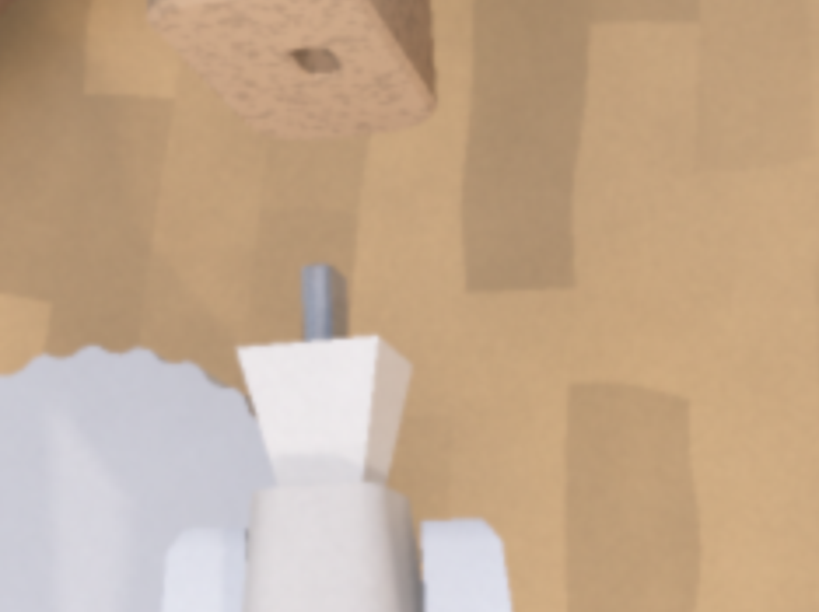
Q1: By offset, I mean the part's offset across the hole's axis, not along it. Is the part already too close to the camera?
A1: No
